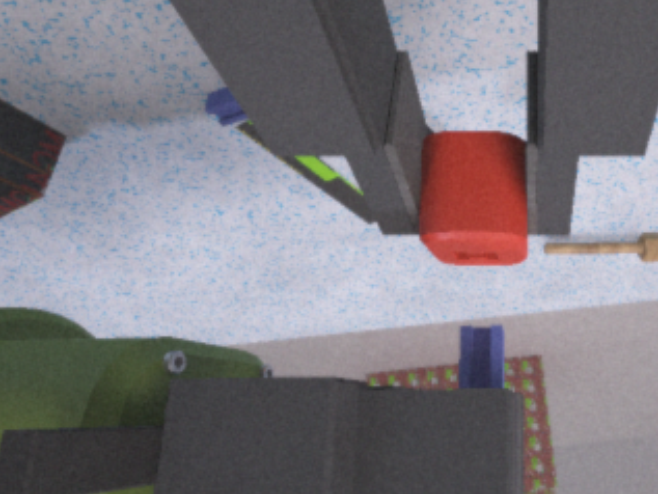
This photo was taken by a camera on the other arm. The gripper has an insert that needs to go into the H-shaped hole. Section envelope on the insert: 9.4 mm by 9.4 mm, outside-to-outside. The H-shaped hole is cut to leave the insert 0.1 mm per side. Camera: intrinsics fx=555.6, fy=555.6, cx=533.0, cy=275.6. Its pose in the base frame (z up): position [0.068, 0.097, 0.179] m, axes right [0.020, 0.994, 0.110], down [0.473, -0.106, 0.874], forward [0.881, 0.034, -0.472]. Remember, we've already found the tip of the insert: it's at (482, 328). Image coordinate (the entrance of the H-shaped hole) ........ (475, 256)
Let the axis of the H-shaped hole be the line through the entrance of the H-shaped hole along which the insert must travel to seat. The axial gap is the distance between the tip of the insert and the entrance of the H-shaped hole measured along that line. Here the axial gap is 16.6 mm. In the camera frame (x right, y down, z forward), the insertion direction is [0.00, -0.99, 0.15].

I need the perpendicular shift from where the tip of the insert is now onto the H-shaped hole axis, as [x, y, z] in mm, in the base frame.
[-0.9, -1.8, 0.1]
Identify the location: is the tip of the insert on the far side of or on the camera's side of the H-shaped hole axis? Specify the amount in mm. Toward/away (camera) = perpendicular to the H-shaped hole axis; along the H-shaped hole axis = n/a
Hard to tell from this view: somewhere between 9 mm to the camera's side and 2 mm to the far side. I'd look again from closer, or from another side.
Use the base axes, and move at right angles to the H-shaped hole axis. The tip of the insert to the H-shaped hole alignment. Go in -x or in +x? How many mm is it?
Can't tell exactly from this view: somewhere between 4 mm -x and 6 mm +x. A closer look or another angle would help.
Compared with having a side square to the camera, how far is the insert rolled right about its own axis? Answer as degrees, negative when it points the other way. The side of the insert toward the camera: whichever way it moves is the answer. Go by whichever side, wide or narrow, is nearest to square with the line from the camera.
-5
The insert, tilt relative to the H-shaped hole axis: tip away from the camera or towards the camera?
away
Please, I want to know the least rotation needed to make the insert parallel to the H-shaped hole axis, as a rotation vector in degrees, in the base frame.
[1, 5, 0]
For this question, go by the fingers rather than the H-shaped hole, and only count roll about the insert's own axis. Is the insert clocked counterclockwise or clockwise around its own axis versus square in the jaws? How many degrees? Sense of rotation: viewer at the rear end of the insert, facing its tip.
6 degrees clockwise
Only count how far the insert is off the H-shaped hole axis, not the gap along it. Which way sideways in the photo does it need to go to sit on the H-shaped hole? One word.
left
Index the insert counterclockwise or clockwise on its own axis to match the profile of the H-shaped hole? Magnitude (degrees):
0 degrees
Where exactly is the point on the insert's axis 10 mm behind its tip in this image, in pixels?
(482, 372)
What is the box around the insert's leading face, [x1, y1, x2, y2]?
[460, 325, 504, 331]
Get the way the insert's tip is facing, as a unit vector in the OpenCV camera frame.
[-0.01, -0.97, 0.24]
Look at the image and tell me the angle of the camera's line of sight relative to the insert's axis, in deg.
81
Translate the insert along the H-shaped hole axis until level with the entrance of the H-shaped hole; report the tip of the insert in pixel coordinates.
(483, 257)
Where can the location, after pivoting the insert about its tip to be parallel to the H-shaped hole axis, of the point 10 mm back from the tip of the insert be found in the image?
(482, 372)
